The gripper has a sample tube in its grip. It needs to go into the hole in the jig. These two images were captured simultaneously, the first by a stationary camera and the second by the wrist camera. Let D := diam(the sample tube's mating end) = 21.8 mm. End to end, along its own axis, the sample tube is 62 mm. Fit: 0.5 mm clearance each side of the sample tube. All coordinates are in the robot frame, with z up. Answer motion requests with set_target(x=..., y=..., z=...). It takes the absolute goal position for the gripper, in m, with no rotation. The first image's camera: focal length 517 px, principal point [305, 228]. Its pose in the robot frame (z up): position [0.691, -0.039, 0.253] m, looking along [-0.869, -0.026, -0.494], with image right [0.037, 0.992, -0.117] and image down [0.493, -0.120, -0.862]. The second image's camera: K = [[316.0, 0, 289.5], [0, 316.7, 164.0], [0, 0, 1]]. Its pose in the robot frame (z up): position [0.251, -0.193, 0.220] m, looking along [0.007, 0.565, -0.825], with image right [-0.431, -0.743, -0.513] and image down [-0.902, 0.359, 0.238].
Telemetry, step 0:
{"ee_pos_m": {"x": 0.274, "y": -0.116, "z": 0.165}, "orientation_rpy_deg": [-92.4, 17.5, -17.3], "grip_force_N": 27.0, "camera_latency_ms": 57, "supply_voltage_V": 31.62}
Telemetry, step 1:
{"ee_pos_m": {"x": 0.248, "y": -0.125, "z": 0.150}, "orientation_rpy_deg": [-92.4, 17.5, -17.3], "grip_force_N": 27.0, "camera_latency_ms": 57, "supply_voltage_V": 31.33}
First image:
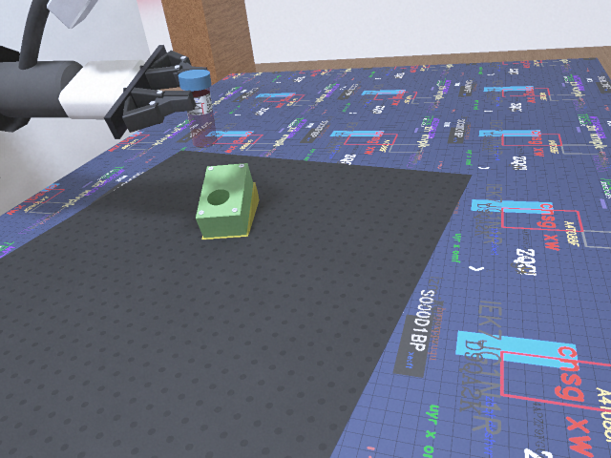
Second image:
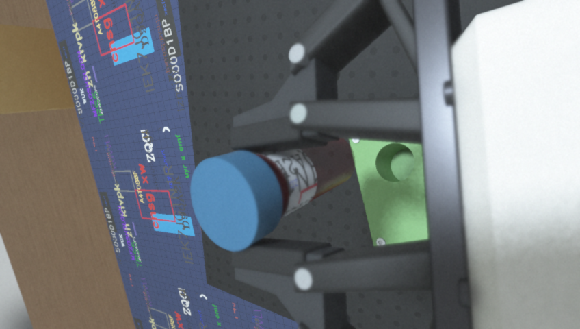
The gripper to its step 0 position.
set_target(x=0.274, y=-0.116, z=0.165)
